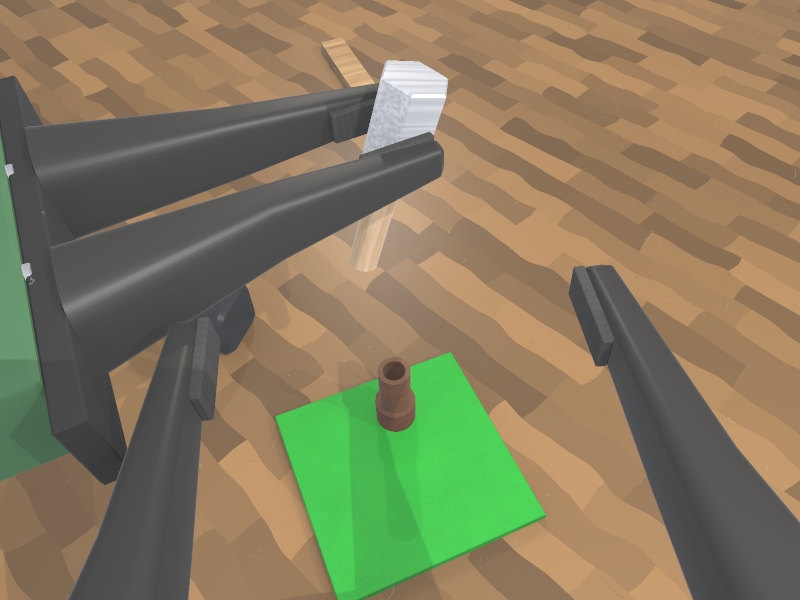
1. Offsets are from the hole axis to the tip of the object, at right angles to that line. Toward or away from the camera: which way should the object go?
Away from the camera
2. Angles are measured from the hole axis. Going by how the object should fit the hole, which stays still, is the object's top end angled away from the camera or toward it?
The top end is angled 2.8 degrees away from the camera.
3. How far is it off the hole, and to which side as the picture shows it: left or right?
8.3 mm to the left
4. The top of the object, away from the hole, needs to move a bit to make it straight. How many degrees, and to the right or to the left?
15.3° to the left
